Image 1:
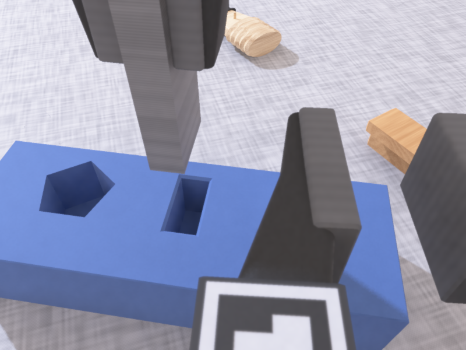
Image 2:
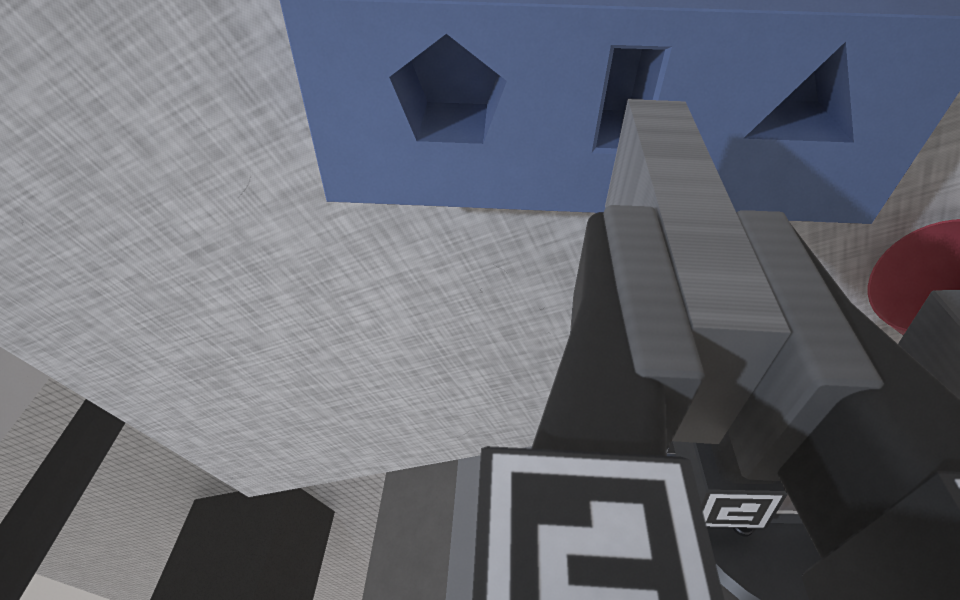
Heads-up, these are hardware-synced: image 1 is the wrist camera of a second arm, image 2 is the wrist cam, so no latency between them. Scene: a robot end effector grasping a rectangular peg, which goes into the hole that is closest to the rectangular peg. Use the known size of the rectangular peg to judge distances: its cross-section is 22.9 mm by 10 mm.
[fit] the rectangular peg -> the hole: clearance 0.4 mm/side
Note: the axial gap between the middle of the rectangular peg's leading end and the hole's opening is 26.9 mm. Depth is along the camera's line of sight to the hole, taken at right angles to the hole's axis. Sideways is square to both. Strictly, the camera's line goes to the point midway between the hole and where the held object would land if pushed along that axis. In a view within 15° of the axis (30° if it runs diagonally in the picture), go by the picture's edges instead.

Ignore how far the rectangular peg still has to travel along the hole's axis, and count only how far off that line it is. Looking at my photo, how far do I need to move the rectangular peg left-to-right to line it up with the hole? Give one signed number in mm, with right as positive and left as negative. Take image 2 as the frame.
+1 mm
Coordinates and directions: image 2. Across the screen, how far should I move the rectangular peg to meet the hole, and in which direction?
1 mm to the right
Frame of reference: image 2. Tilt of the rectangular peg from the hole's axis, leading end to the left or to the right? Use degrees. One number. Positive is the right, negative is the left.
+0.7
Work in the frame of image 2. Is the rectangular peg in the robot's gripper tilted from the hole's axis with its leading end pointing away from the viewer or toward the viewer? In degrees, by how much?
0.4 deg away
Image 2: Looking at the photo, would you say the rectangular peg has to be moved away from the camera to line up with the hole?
Yes
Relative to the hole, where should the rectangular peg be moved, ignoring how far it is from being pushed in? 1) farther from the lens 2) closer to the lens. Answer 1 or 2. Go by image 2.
1
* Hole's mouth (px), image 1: (188, 203)
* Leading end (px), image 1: (177, 144)
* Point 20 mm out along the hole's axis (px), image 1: (183, 164)
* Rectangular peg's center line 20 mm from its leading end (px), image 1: (168, 88)
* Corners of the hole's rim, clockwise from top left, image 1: (180, 176), (209, 179), (196, 233), (163, 229)
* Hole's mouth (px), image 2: (628, 104)
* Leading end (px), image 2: (641, 157)
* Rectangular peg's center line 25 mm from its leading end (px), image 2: (664, 239)
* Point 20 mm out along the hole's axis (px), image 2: (642, 148)
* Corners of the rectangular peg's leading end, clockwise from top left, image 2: (628, 99), (685, 101), (653, 208), (605, 205)
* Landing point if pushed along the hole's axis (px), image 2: (623, 96)
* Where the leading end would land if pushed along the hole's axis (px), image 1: (184, 198)
